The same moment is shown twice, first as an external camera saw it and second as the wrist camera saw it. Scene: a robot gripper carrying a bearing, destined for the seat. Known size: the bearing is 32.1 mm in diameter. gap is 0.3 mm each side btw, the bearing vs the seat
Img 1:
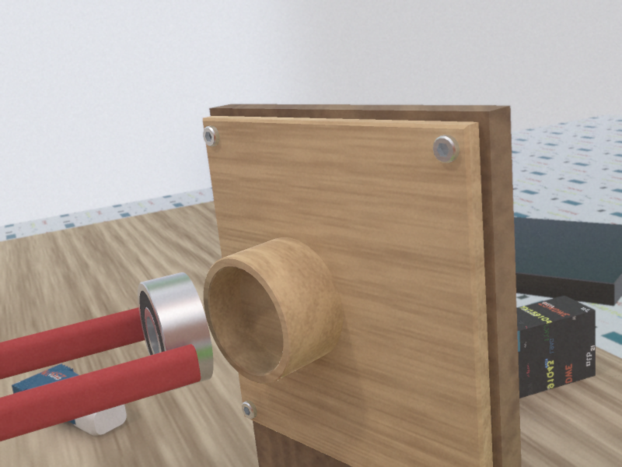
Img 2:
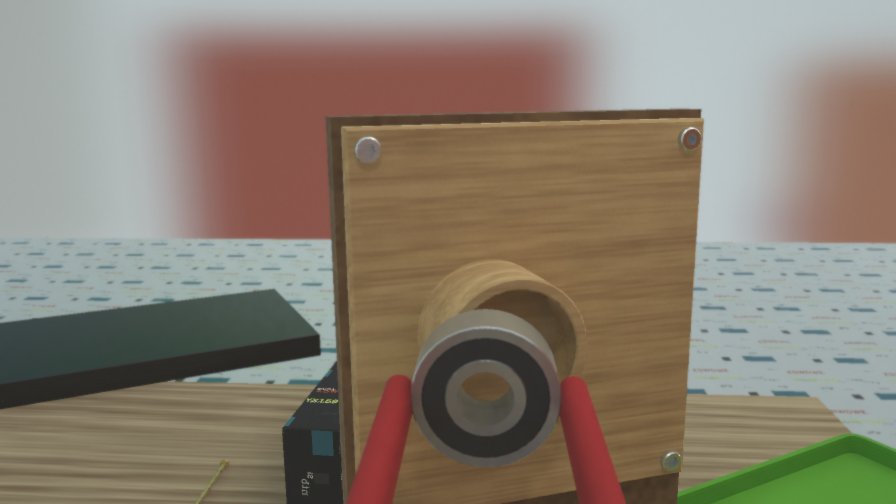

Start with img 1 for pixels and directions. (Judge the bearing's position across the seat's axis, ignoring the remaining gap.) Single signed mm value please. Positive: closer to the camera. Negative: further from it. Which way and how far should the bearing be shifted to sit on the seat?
10.3

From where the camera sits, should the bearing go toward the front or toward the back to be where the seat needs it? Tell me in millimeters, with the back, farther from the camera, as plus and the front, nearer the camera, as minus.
-10.3 mm

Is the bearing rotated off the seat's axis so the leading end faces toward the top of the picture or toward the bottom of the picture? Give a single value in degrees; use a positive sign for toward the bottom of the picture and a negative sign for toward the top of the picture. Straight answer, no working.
8

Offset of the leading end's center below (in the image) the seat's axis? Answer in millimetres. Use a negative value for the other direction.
-4.5

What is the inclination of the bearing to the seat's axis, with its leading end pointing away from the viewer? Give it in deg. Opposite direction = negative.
-18
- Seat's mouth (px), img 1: (243, 321)
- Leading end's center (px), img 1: (194, 325)
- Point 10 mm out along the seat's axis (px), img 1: (216, 333)
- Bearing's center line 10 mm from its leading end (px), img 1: (161, 334)
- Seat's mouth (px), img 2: (516, 355)
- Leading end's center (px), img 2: (485, 376)
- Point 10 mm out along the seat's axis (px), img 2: (532, 370)
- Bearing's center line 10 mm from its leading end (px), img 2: (485, 394)
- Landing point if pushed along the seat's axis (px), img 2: (472, 362)
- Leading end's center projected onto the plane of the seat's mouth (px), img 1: (220, 315)

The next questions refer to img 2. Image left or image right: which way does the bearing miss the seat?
Image left

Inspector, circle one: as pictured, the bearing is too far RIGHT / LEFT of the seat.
Left

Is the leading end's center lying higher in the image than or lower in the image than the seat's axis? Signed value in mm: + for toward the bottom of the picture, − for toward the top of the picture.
0.5
